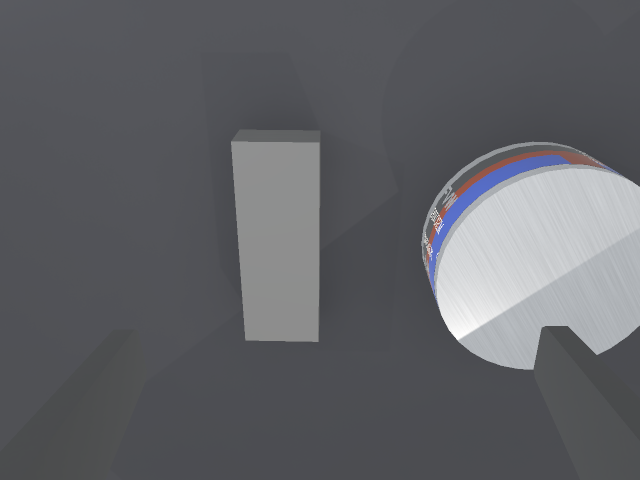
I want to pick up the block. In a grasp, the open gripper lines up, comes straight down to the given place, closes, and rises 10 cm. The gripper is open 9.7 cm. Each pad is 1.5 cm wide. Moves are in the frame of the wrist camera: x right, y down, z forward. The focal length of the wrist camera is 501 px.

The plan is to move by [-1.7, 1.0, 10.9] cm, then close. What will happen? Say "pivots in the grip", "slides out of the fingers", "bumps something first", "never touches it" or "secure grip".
secure grip

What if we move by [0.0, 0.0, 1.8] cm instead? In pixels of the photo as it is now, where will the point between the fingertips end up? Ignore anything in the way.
[335, 336]
